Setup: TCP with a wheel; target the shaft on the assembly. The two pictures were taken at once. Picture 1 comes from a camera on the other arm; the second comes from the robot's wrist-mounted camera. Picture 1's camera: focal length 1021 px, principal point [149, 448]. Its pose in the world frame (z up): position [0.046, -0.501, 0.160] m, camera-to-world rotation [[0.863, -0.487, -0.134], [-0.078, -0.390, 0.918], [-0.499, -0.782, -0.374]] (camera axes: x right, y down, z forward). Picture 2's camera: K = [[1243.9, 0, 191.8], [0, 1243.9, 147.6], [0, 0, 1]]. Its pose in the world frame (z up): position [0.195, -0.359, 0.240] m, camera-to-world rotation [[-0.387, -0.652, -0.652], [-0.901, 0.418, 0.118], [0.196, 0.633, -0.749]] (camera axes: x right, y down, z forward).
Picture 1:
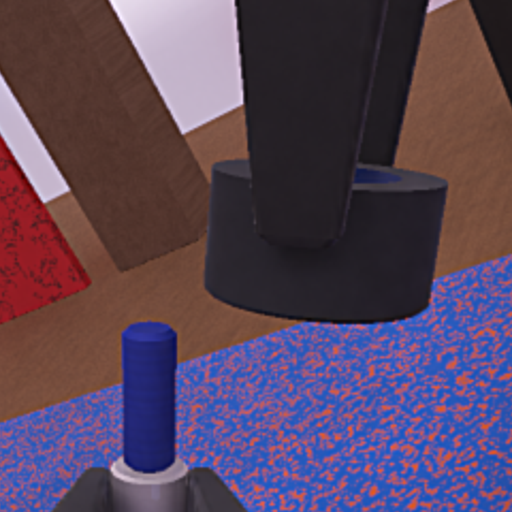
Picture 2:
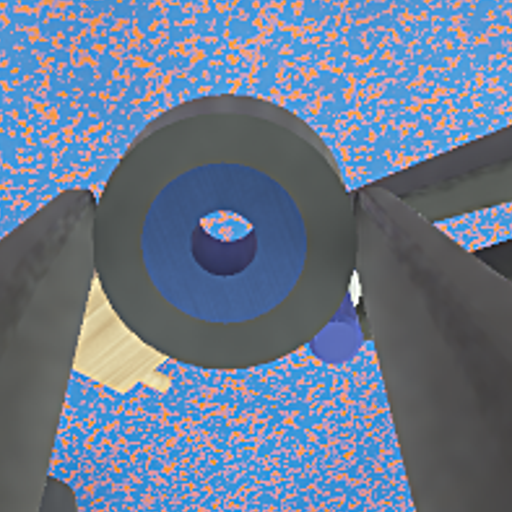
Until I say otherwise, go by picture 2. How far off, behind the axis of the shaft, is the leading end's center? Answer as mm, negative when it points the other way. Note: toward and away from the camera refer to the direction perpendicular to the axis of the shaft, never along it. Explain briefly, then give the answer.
Picture 2: leading end at [228, 211], shaft at [336, 341]
Picture 1: leading end at [314, 295], shaft at [149, 327]
Let g be the gap along the axis, d the offset away from picture 2's camera, and s the offset to the right in picture 2
s ≈ -14.1 mm
In picture 2 it looks -23.2 mm out along the axis: 0.38 g + 0.92 d + 0.08 s = -23.2
In picture 1 it looks 5.3 mm out along the axis: 0.96 g + 0.06 d - 0.27 s = 5.3
Solving: g = 3.1 mm, d = -25.3 mm
Answer: -25.3
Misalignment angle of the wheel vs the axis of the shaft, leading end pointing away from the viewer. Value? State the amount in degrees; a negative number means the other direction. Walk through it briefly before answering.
If it were straight, the wheel would be seen about 16° from end-on
It's seen about 13° from end-on
Its tail end leans 16 - 13 = 3° toward the viewer, so its leading end points away from the viewer
Answer: +3
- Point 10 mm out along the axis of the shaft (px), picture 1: [149, 265]
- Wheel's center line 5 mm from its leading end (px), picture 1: [317, 265]
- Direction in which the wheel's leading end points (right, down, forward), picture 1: [-0.05, 0.93, 0.38]
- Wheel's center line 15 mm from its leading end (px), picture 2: [225, 235]
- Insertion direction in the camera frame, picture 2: [0.02, -0.22, 0.97]
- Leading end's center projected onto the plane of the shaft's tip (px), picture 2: [228, 206]
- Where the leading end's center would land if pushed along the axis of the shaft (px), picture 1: [313, 313]
